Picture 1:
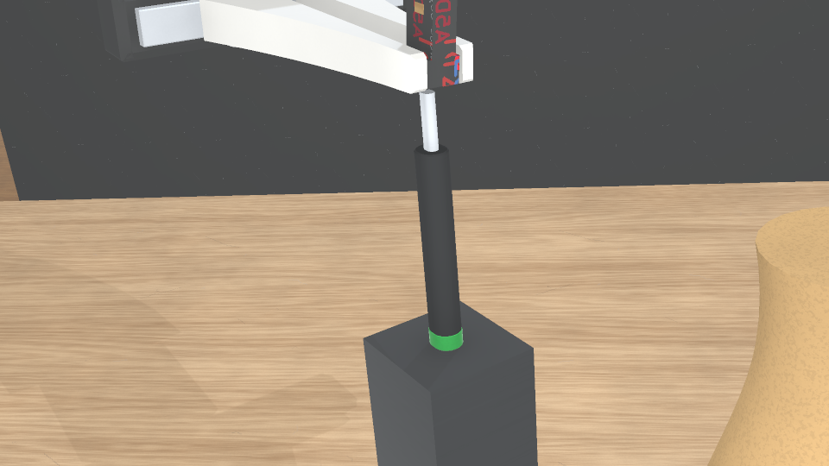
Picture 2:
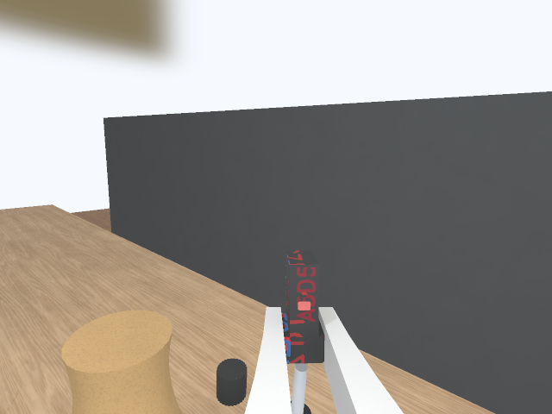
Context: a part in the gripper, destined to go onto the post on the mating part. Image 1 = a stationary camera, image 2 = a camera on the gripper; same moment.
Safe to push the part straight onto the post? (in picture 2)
Not yet. Tilt the part's top 4° right and 3° toward the camera, pivoting on its leading end. Shift the part 3 mm toward the camera. Then slide it straight on.
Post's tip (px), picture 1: (426, 91)
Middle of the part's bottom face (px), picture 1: (430, 81)
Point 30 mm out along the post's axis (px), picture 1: (419, 1)
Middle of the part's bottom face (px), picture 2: (301, 349)
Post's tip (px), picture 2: (301, 365)
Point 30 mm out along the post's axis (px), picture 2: (308, 284)
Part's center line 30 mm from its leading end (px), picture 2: (301, 267)
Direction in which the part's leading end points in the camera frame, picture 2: [0.02, 0.99, 0.16]
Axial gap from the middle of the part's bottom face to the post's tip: 4 mm
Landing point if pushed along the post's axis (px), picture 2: (300, 359)
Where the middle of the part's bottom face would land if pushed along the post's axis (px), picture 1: (431, 93)
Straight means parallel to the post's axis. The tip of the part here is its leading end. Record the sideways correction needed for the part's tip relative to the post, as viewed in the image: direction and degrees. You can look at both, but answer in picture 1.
Right, 5°
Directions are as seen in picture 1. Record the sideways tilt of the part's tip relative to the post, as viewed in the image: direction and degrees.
Left, 5°
